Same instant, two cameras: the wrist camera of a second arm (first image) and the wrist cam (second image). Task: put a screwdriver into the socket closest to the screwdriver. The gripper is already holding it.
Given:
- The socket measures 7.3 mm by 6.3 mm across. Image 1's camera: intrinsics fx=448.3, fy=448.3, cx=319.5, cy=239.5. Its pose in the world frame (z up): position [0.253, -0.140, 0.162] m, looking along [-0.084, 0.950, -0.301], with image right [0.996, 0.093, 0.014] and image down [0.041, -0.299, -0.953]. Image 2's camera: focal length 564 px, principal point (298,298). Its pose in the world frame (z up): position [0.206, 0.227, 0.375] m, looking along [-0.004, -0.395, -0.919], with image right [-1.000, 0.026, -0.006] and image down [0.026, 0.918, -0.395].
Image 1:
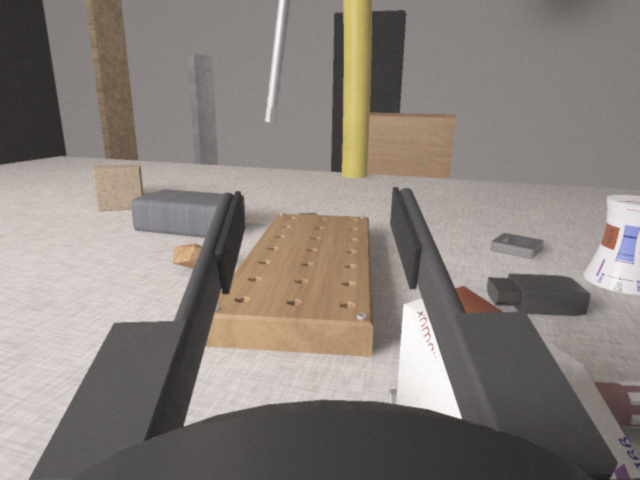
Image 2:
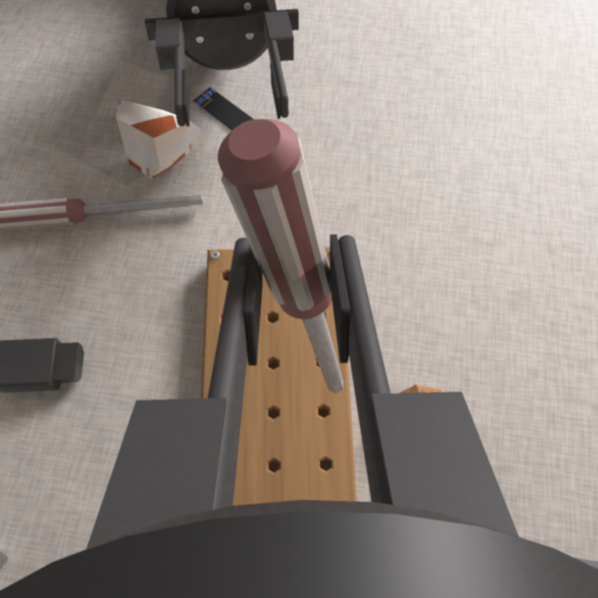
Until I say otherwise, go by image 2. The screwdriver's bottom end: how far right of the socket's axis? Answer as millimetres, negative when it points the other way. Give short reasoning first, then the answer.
Lower end at (335,386), socket at (323,411)
Gap along the axis ≈ 87.2 mm
Pushed straight in, it lands at (327,425)
Its miss has a component of 3.8 px right
Scale that way ≈ 1.79 px/mm
Offset = 3.8 / 1.79 = 2.1 mm
Answer: +2.1
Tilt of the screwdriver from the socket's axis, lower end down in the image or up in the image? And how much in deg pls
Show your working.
Lower end at (335,386)
50 mm back along its center line: (320,338)
If it were straight, that would be at (344,348)
The difference has a component of 10.2 px up in the image
At about 2.84 px/mm, that's 10.2 / 2.84 = 3.6 mm
Its tail end leans asin(3.6 / 50) = 4° that way, so its lower end points down in the image
Answer: Down, 4°
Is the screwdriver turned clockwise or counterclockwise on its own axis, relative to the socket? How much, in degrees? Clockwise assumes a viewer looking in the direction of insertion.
0°
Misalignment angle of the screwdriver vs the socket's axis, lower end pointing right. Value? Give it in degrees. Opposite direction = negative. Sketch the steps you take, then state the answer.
Lower end at (335,386)
50 mm back along its center line: (320,338)
If it were straight, that would be at (344,348)
The difference has a component of 23.4 px left
At about 2.99 px/mm, that's 23.4 / 2.99 = 7.8 mm
Its tail end leans asin(7.8 / 50) = 9° that way, so its lower end points right
Answer: +9
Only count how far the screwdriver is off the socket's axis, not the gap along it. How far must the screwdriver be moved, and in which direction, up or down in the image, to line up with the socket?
8.0 mm up
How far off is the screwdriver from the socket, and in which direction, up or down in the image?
8.0 mm down
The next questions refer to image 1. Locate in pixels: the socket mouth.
(273,248)
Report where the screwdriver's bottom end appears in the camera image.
(270,122)
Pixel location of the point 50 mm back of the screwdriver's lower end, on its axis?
(279,42)
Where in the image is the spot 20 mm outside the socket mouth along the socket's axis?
(272,221)
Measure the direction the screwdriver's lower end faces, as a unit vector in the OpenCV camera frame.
[-0.16, 0.91, 0.38]
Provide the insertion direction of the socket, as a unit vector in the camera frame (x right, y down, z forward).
[-0.01, 0.95, 0.30]
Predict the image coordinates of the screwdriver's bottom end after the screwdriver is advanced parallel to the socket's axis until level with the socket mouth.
(272,244)
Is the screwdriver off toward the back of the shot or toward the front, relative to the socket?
Toward the back
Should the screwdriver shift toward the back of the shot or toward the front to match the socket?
Toward the front
